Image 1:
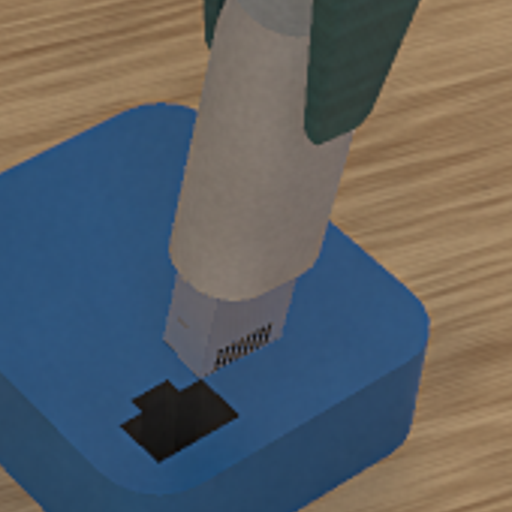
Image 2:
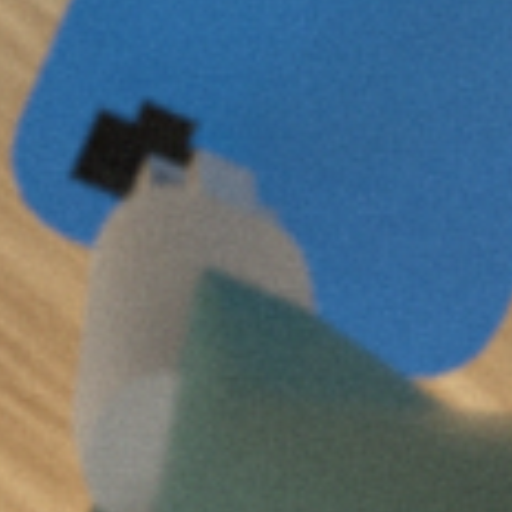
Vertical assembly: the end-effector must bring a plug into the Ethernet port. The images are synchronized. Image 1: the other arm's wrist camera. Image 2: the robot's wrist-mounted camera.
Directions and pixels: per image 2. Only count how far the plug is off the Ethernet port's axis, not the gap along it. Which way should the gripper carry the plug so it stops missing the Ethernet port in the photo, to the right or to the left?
It should carry it to the left.
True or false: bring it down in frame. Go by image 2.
False
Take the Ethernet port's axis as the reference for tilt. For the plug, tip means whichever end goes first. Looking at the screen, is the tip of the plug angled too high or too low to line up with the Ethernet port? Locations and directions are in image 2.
Too high
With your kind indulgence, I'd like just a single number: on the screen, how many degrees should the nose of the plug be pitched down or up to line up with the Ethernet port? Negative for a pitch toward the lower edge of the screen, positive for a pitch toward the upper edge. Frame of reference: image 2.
-6°
